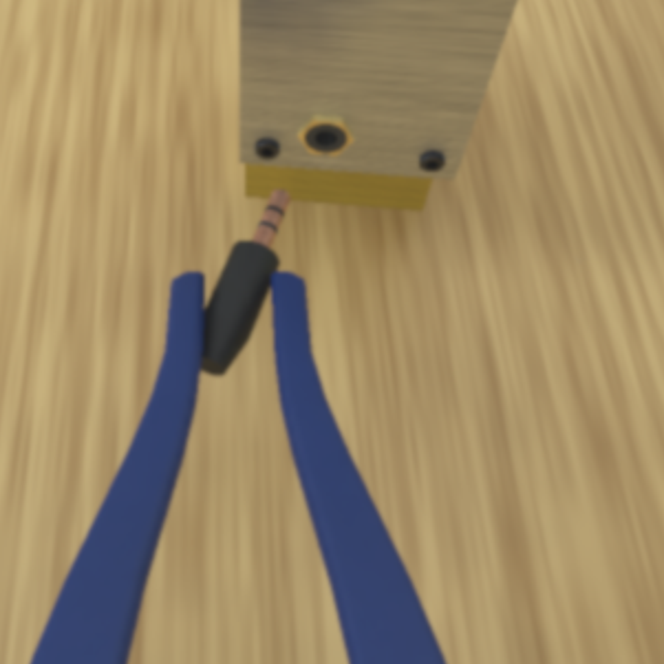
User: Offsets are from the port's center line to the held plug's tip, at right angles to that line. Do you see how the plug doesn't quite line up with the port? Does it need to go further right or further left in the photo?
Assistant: It needs to go further right.
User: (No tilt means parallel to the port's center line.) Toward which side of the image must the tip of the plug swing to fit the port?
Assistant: Left
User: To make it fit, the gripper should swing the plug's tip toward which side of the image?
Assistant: Left
